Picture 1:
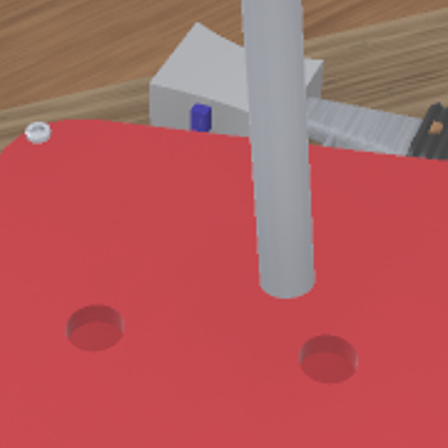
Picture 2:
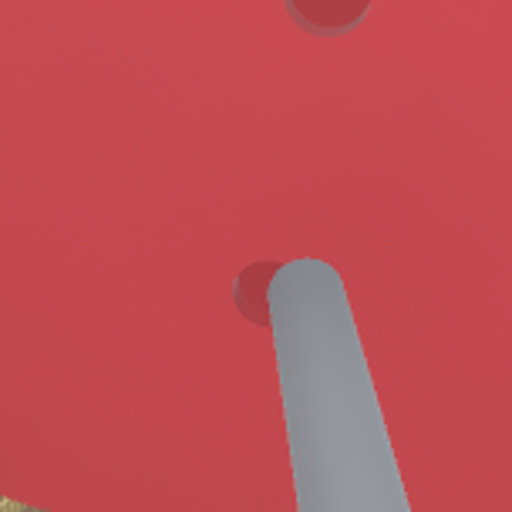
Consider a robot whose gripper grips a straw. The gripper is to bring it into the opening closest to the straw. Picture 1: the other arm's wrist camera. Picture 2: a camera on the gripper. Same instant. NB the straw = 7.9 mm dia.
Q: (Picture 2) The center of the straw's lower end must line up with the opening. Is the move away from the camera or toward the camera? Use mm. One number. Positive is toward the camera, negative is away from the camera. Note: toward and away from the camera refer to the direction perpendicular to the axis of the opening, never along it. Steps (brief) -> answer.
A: Picture 2: tip at (305, 293), opening at (270, 294)
Picture 1: tip at (287, 281), opening at (328, 359)
Let g be the gap along the axis, d the offset away from picture 2's camera, and s the offset to the right in picture 2
s ≈ 3.7 mm
In picture 2 it looks -1.2 mm out along the axis: 0.49 g + 0.87 d - 0.03 s = -1.2
In picture 1 it looks 10.2 mm out along the axis: 0.62 g - 0.08 d + 0.78 s = 10.2
Solving: g = 10.8 mm, d = -7.4 mm
Final answer: -7.4
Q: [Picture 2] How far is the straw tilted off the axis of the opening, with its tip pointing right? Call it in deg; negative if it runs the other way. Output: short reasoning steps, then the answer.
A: Tip at (305, 293)
30 mm back along its center line: (338, 443)
If it were straight, that would be at (261, 465)
The difference has a component of 67.1 px right
At about 12.46 px/mm, that's 67.1 / 12.46 = 5.4 mm
Its tail end leans asin(5.4 / 30) = 10° that way, so its tip points left
Final answer: -10
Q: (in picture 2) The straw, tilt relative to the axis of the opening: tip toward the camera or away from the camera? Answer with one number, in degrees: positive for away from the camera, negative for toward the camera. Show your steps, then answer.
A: Tip at (305, 293)
30 mm back along its center line: (338, 443)
If it were straight, that would be at (261, 465)
The difference has a component of 37.0 px toward the camera
At about 10.06 px/mm, that's 37.0 / 10.06 = 3.7 mm
Its tail end leans asin(3.7 / 30) = 7° that way, so its tip points away from the camera
Final answer: 7
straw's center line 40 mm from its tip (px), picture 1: (273, 35)
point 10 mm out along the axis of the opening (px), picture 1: (332, 313)
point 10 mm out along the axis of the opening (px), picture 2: (256, 337)
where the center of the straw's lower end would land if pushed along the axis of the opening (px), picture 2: (317, 249)
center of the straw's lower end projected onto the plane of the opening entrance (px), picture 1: (284, 329)
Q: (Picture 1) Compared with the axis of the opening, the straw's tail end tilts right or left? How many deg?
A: left, 6 degrees
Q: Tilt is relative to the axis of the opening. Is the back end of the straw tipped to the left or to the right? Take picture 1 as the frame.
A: left
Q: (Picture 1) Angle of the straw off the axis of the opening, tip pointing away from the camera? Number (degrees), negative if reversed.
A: -11
